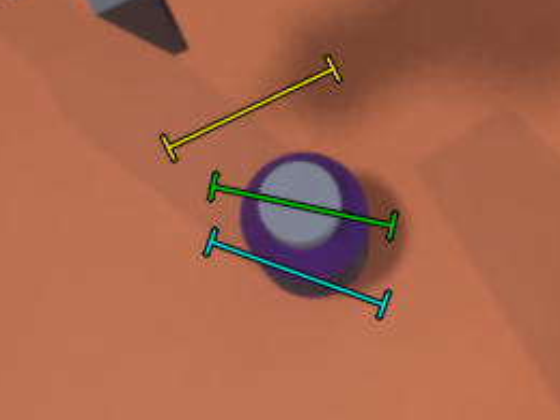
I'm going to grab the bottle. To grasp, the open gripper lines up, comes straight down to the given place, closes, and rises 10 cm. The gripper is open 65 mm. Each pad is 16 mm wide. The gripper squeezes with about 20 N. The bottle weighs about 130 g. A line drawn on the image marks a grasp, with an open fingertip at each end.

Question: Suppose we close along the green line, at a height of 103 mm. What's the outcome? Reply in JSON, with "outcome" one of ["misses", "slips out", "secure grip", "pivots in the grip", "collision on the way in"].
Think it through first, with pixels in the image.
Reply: Open fingertips: (213, 186) and (392, 225)
Way in: clear.
The fingers overlap it by 21 mm from their tips.
Width at the pads: 28 mm
Once gripped, the pads press on it head-on.
Weight: about 130 g
Center of mass: (307, 227), 1 mm horizontally from the middle of where it's gripped
The pads can hold that.
Answer: {"outcome": "secure grip"}
